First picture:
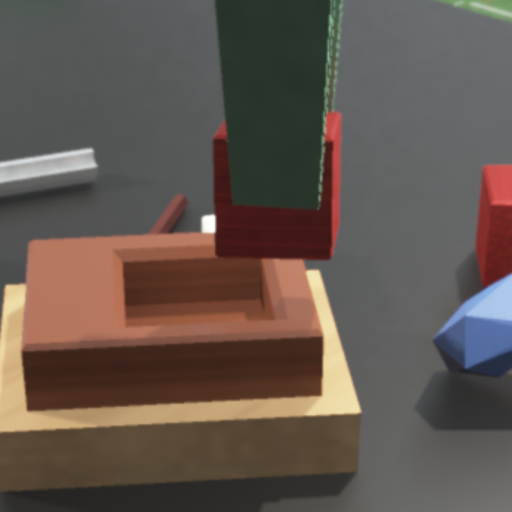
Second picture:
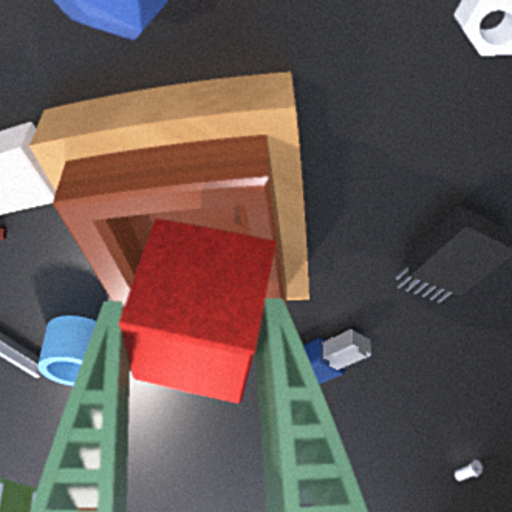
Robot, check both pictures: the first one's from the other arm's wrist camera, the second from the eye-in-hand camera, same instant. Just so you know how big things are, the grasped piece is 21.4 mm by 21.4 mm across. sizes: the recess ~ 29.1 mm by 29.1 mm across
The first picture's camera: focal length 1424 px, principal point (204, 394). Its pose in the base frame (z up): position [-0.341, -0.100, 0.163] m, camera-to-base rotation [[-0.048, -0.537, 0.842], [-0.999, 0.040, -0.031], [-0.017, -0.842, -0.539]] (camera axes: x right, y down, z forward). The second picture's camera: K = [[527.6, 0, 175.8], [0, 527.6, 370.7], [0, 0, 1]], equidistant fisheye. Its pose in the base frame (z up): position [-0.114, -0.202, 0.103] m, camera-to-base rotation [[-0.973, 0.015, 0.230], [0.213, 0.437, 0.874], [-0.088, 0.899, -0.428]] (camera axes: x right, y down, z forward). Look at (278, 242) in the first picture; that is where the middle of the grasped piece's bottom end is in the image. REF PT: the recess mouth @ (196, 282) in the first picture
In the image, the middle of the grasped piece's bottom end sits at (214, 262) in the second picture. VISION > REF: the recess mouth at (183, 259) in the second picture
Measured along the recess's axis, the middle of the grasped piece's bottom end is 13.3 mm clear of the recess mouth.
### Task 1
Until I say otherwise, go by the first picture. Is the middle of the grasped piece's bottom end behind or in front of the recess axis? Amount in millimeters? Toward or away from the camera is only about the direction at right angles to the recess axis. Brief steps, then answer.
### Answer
The first picture: leading end at (278, 242), recess at (196, 282)
The second picture: leading end at (214, 262), recess at (183, 259)
Let g be the gap along the axis, d the offset away from the first picture's camera, and s the offset to the right in the first picture
s ≈ 16.2 mm
In the first picture it looks 7.2 mm out along the axis: 0.88 g + 0.47 d - 0.02 s = 7.2
In the second picture it looks 5.7 mm across the axis (right is positive): -0.98 d - 0.2 s = 5.7
Solving: g = 13.4 mm, d = -9.1 mm
Final answer: 9.1 mm in front
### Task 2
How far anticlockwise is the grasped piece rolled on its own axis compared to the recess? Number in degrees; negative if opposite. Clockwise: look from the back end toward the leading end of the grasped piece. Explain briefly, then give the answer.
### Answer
Across its leading end, its midline runs from (226, 241) to (331, 244)
Matched to the recess, that would run from (226, 245) to (331, 240)
So it's rolled about 12° clockwise
Final answer: -12
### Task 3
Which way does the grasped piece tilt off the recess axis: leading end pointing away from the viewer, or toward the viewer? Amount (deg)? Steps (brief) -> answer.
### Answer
Leading end at (278, 242)
10 mm back along its center line: (278, 191)
If it were straight, that would be at (279, 194)
The difference has a component of 3.7 px away from the viewer
At about 2.26 px/mm, that's 3.7 / 2.26 = 1.6 mm
Its back end leans asin(1.6 / 10) = 9° that way, so its leading end points toward the viewer
Final answer: 9° toward
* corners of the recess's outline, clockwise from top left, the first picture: (121, 253), (260, 246), (276, 314), (125, 322)
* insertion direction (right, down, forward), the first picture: [0.02, 0.84, 0.54]
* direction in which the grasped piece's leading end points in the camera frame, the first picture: [0.02, 0.92, 0.39]
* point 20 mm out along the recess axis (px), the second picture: (176, 334)
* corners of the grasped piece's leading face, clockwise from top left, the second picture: (160, 218), (272, 239), (260, 300), (165, 281)
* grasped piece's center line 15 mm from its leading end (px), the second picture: (195, 329)
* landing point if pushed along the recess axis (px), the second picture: (217, 211)
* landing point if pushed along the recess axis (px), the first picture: (278, 304)
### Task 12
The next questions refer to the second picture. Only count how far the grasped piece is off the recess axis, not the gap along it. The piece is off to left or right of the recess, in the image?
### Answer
Right
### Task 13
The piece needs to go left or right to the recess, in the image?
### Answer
Left
